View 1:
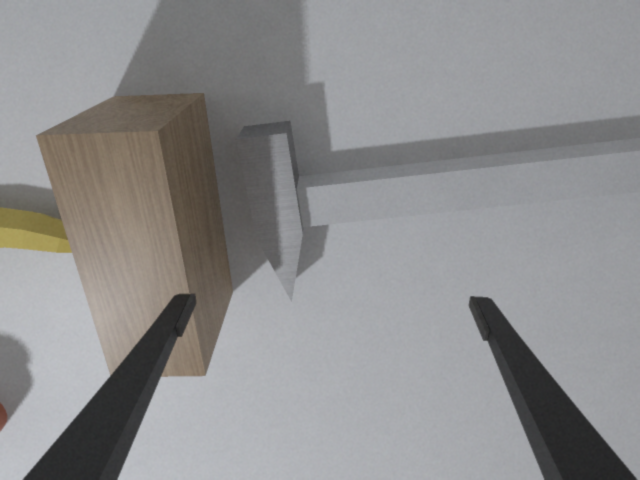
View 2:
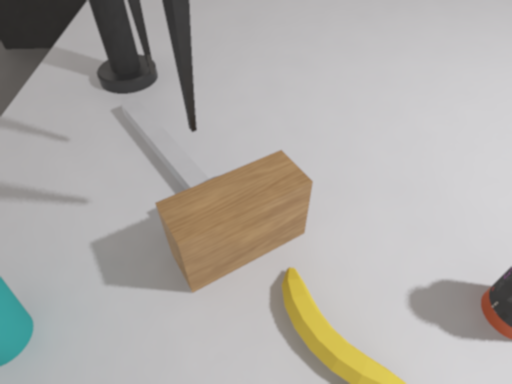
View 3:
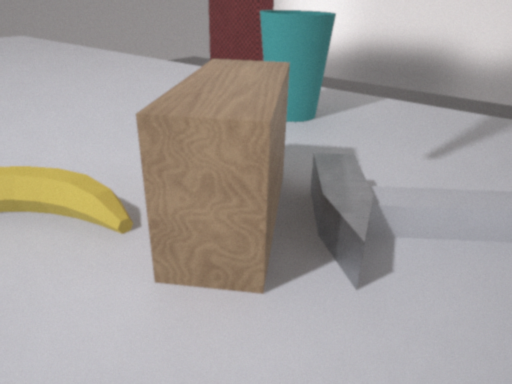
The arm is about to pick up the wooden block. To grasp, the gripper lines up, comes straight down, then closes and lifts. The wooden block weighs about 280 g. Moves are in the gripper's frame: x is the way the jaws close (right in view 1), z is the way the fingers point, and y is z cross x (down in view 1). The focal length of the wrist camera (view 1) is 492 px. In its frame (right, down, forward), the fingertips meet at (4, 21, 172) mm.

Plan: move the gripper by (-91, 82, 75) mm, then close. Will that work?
No.

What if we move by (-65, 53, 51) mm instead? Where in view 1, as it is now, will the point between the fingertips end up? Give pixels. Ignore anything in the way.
(198, 328)

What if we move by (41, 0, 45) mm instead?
(428, 241)
